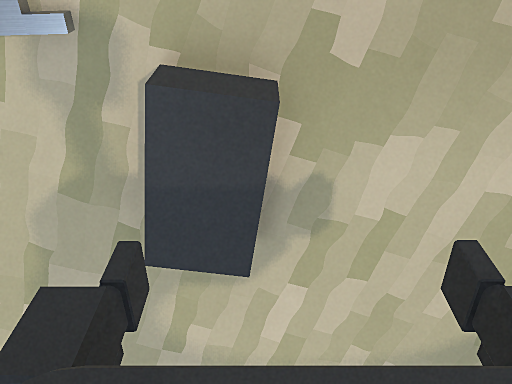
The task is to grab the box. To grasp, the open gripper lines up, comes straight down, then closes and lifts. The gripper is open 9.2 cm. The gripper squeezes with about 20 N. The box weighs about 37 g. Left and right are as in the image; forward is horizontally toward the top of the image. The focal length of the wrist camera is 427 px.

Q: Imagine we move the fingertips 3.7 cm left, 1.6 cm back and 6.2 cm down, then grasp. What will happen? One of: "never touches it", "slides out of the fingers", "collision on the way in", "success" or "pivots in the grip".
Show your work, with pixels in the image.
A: Open fingertips: (100, 200) and (304, 199)
Their height above the table: 3.3 cm
Way in: clear.
Between the pads: nothing. They close 0.3 cm short of it.
Answer: never touches it
